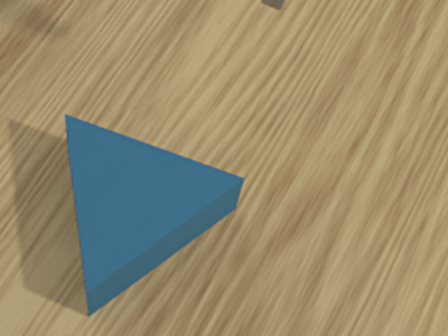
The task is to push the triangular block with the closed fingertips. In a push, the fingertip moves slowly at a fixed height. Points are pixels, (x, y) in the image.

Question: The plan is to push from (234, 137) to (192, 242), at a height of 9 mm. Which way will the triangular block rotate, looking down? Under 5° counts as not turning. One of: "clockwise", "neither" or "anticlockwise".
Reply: clockwise

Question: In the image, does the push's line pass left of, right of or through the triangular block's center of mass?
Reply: Right of it

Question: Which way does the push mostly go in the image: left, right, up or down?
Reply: down
